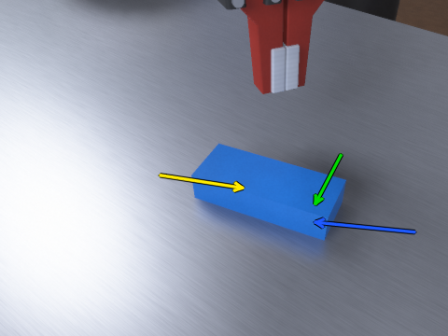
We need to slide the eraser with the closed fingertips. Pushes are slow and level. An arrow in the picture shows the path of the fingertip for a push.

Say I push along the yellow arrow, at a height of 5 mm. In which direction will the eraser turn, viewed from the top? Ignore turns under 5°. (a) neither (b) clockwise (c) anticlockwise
a

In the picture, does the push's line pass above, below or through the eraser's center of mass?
Through it

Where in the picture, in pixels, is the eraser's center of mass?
(268, 189)

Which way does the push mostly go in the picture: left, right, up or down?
right

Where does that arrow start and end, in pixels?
From (160, 175) to (242, 187)
